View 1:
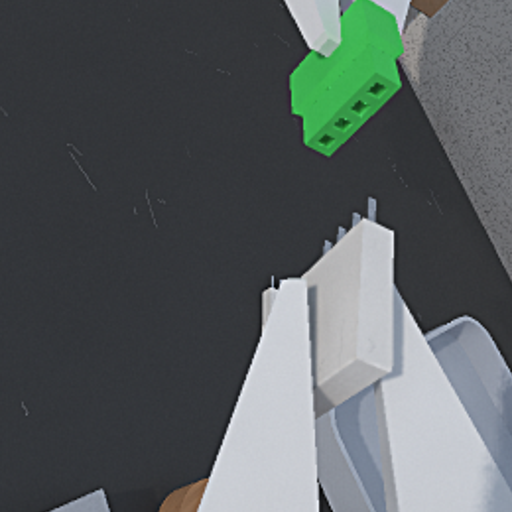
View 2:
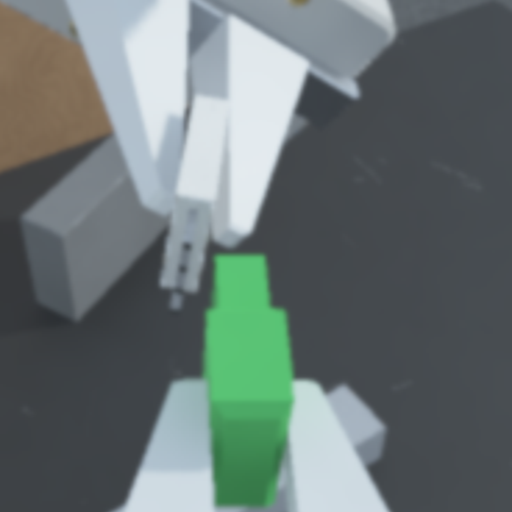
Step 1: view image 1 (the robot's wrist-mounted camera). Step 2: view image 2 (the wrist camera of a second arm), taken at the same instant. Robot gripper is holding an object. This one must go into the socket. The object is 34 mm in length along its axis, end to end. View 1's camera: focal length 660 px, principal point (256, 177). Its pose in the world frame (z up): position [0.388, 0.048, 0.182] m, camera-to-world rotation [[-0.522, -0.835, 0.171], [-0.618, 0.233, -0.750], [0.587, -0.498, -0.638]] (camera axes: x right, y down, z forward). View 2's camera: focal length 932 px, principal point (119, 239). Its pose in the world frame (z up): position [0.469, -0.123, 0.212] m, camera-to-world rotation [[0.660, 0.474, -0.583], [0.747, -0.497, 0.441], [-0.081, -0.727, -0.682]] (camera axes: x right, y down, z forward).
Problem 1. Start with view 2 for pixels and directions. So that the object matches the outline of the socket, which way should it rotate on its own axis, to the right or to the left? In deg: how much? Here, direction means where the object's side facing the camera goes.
6.3 degrees left

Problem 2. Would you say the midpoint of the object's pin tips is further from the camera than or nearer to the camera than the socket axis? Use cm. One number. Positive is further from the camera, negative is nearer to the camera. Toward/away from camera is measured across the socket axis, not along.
1.14

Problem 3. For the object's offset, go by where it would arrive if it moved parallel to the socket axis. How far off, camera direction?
11.4 mm too far from the camera.

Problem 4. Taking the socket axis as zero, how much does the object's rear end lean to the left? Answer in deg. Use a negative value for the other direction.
-7.8

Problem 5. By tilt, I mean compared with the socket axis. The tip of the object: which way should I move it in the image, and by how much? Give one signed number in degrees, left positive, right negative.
-7.8°

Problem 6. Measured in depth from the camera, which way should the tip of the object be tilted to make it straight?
Away from the camera

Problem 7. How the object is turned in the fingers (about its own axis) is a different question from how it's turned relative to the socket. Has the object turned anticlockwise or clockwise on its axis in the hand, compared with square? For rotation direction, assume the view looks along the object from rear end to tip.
Clockwise
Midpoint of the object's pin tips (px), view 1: (347, 223)
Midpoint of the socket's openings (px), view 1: (351, 117)
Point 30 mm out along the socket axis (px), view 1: (370, 242)
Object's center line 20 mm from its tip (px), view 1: (340, 312)
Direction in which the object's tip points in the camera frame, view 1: [0.15, -0.70, 0.70]
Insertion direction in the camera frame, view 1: [0.00, -0.73, 0.69]
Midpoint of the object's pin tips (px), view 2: (180, 280)
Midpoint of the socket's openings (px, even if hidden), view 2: (234, 307)
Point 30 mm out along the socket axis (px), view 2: (223, 157)
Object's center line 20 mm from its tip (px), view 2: (194, 196)
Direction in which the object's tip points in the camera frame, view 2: [-0.17, 0.69, -0.71]
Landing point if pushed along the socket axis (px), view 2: (182, 357)
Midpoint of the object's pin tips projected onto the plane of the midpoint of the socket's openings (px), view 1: (340, 167)

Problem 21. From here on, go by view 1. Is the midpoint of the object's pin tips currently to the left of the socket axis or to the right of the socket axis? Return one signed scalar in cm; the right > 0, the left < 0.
-0.34

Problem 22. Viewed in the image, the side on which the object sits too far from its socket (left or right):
Left
